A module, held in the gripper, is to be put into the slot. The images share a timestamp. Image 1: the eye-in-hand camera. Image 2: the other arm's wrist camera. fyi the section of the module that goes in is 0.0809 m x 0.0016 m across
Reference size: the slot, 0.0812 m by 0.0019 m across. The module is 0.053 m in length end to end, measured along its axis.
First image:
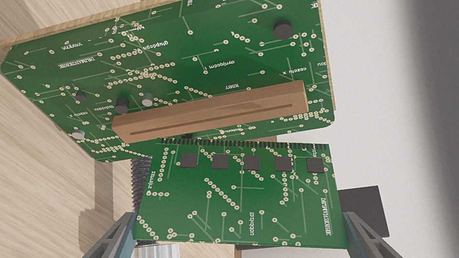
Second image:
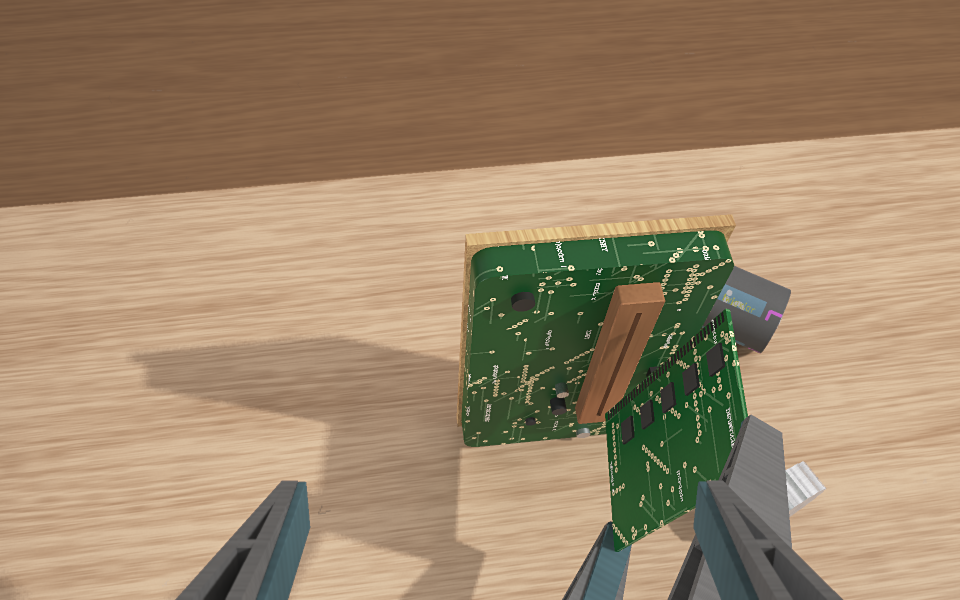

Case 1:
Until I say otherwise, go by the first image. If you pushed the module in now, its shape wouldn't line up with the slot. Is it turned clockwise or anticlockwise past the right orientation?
It's turned clockwise past it.
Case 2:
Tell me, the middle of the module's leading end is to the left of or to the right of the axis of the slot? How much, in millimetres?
right, 17 mm
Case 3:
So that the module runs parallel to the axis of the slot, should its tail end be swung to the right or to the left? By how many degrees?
right, 2°
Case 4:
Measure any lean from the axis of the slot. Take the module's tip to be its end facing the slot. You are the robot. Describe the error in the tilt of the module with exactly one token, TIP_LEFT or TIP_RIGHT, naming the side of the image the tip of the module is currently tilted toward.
TIP_RIGHT
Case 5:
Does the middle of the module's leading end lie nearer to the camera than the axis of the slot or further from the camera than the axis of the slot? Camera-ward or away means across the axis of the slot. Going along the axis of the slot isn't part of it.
further
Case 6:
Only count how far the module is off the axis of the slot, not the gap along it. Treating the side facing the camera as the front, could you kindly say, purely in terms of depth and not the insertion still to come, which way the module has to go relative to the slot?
Toward the front
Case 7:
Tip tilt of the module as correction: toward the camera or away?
As correction, the tip should be tilted 8° toward the camera.
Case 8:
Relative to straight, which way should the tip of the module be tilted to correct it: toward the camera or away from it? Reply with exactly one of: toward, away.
toward
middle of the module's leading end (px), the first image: [242, 141]
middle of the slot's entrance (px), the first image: [206, 120]
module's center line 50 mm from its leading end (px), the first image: [239, 236]
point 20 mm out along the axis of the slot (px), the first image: [203, 156]
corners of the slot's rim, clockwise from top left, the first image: [131, 132], [288, 104], [289, 107], [133, 134]
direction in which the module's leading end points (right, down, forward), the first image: [0.05, -0.70, 0.71]
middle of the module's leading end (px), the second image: [660, 366]
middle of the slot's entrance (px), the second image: [616, 370]
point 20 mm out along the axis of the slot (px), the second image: [628, 421]
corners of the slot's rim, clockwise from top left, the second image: [635, 315], [641, 315], [601, 414], [596, 414]
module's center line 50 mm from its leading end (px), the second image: [676, 508]
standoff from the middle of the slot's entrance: 7 mm
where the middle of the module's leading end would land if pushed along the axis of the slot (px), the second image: [655, 348]
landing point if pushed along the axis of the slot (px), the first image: [242, 129]
